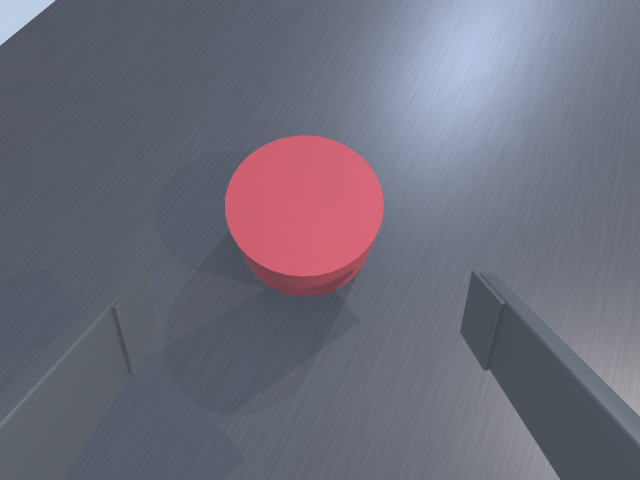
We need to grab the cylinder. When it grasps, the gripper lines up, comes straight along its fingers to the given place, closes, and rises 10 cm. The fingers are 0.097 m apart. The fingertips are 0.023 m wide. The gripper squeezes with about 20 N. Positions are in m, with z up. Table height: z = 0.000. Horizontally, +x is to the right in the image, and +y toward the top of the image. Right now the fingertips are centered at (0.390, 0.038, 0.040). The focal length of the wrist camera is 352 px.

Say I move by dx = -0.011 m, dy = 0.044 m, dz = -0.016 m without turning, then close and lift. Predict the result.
It's held firmly, and lifts cleanly.
